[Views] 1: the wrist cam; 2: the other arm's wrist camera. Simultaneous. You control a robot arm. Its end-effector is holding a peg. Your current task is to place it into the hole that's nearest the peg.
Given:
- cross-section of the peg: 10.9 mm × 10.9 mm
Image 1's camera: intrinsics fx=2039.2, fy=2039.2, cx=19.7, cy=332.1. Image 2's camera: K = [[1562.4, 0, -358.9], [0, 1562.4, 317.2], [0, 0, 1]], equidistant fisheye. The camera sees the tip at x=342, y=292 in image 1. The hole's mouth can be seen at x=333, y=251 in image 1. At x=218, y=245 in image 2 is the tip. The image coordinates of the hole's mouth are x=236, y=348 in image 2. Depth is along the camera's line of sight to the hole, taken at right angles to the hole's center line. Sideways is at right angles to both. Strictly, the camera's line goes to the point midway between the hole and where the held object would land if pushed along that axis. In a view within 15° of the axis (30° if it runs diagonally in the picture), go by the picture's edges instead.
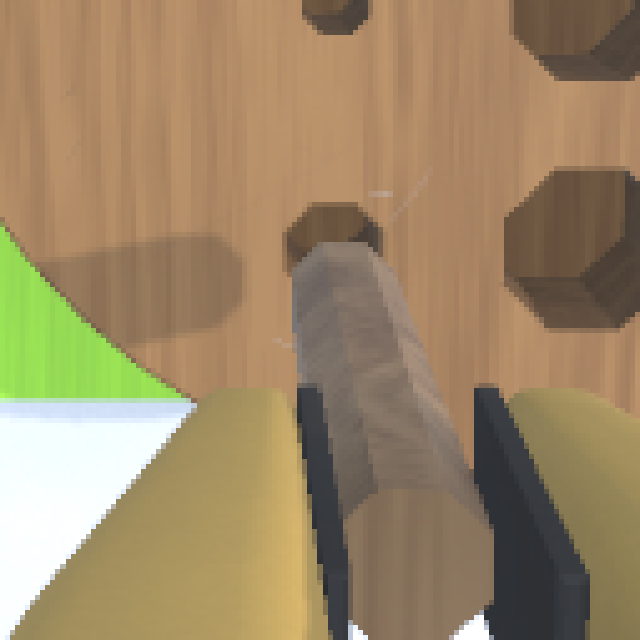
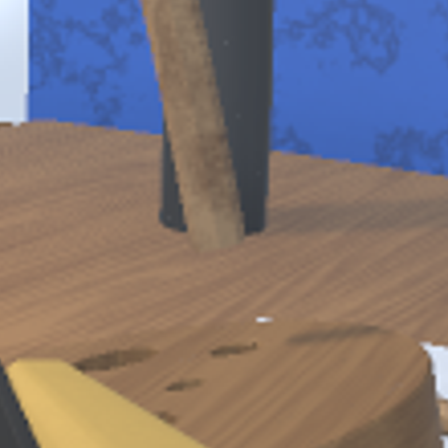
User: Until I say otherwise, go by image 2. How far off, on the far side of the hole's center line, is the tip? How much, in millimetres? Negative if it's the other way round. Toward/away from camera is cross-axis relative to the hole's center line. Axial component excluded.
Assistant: 0.0
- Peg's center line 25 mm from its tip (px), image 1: x=357, y=350
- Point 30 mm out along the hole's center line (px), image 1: x=347, y=310
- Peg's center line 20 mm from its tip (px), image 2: x=200, y=149
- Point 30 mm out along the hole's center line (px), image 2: x=211, y=205
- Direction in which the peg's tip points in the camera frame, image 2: [0.22, 0.97, 0.10]
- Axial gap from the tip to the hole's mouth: 21.8 mm
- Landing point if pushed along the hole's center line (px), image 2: x=236, y=348
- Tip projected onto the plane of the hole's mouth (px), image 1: x=332, y=251
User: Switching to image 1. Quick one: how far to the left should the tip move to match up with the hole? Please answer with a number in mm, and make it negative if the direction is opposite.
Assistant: -0.1
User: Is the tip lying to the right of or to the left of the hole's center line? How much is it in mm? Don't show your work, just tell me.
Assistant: 0.1 mm left
